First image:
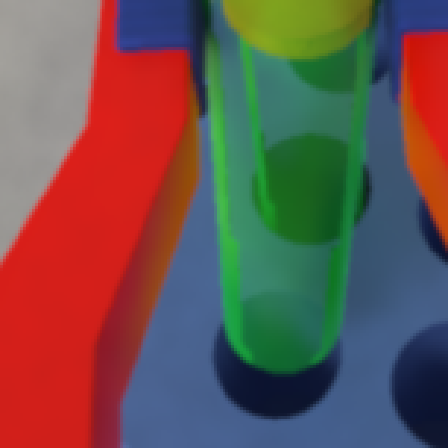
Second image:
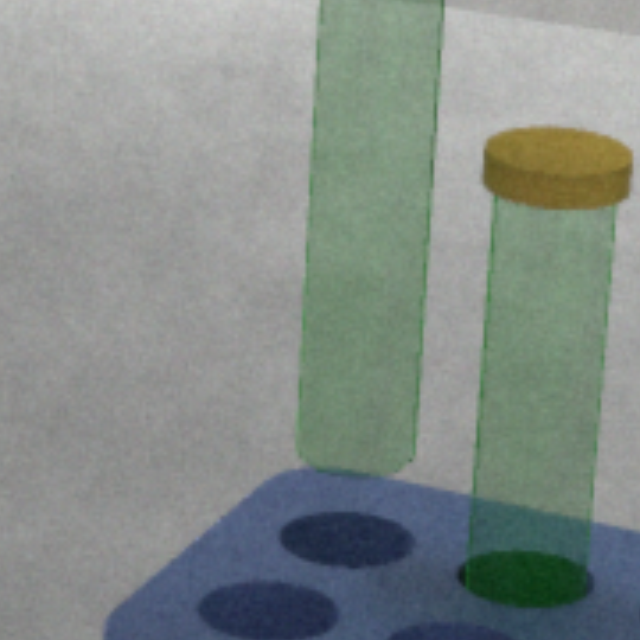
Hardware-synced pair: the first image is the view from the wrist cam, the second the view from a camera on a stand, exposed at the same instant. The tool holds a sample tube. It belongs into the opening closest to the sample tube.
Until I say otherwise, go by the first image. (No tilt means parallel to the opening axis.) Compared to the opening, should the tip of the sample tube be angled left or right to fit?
Right.

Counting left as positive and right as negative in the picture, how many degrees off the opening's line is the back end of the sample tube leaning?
-3°

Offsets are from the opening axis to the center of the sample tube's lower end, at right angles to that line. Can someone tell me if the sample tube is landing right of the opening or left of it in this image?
It's landing right of it.
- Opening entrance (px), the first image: (276, 352)
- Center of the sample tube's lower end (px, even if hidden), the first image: (283, 315)
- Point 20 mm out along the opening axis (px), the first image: (271, 307)
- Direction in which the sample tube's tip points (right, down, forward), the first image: [-0.03, 0.60, 0.80]
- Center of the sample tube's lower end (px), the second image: (355, 455)
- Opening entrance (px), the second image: (347, 539)
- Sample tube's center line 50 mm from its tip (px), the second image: (373, 144)
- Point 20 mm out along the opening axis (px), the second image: (354, 416)
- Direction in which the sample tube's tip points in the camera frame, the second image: [-0.08, 0.93, 0.36]
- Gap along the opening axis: 14.6 mm
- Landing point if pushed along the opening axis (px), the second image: (350, 544)
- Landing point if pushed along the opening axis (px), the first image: (286, 348)
